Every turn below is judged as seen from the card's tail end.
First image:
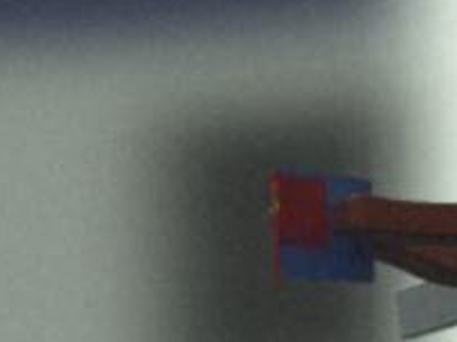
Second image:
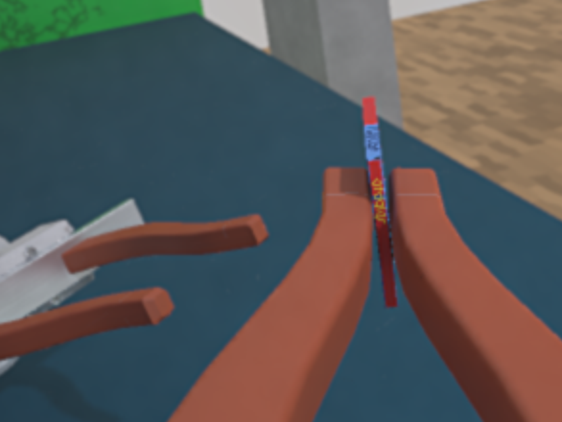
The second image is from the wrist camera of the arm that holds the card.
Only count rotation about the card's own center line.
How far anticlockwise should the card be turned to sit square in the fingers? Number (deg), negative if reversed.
-8
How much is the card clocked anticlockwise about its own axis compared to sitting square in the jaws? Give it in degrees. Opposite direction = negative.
8
